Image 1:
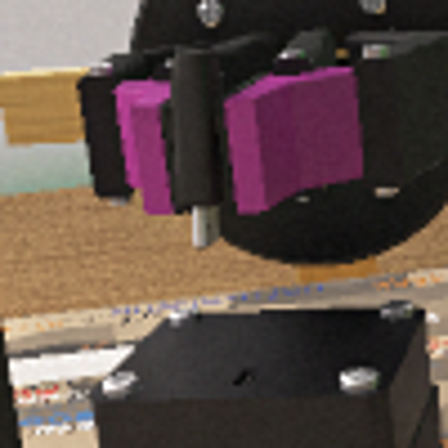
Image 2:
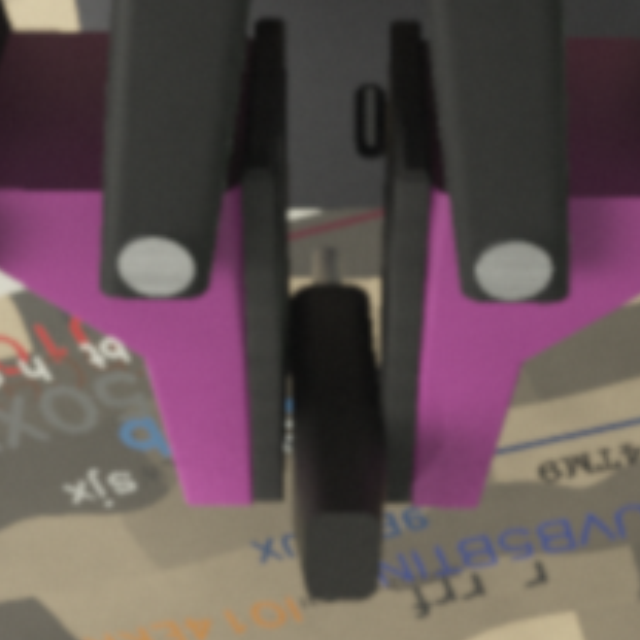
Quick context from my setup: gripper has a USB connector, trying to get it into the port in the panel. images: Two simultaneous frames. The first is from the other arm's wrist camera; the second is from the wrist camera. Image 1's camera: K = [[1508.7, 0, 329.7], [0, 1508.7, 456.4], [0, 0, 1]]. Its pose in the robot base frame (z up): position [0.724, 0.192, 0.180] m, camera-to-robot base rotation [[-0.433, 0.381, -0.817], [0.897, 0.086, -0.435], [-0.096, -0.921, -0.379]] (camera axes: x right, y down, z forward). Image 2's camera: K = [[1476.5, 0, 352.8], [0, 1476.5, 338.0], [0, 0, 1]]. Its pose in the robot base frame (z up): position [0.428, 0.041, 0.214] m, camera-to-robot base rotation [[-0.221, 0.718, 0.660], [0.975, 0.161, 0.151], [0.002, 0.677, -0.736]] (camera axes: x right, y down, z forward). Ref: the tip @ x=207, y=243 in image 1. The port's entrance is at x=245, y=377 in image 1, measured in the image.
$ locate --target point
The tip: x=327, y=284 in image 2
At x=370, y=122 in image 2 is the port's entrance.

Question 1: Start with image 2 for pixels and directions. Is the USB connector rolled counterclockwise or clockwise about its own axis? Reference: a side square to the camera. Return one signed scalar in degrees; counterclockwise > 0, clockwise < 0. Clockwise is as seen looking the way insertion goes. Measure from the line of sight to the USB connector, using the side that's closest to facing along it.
-3

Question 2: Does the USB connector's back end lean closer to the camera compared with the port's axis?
Yes

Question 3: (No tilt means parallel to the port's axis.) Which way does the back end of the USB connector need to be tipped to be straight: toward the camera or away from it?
The back end needs to be tipped away from the camera.

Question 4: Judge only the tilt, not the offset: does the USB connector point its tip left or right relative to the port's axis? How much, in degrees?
Left, 3°

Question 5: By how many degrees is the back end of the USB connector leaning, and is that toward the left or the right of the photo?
3°, toward the right.

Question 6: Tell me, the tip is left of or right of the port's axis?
Left

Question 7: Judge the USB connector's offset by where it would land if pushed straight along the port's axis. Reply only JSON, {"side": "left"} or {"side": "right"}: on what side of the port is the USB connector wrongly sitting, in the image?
{"side": "left"}
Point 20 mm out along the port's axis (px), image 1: x=232, y=267
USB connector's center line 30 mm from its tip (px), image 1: x=196, y=63
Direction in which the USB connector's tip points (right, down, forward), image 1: [0.03, 0.95, 0.32]
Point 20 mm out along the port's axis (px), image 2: x=372, y=252
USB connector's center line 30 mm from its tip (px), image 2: x=341, y=538
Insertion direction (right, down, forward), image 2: [0.00, -0.68, 0.74]
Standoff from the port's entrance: 24 mm
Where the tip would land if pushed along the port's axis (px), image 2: x=329, y=122
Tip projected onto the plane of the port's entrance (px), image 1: x=224, y=377
